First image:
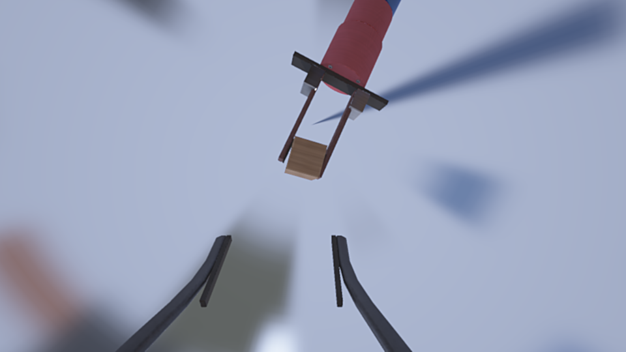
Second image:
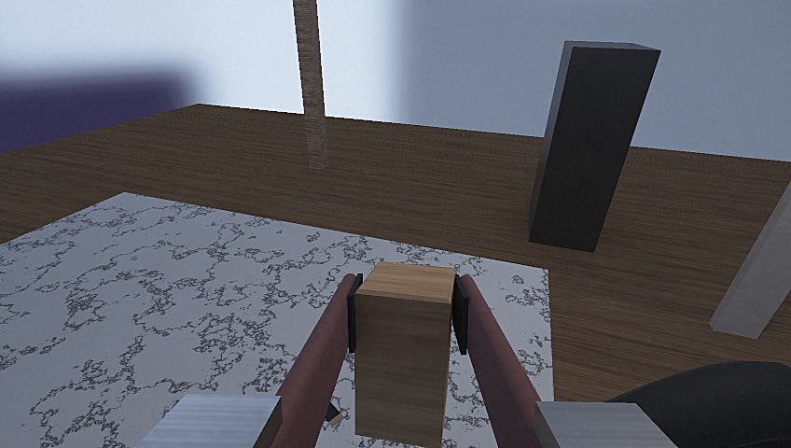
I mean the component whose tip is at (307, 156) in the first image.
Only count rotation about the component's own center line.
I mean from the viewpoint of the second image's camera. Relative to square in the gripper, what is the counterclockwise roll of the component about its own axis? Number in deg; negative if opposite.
-10

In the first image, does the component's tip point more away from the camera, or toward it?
toward
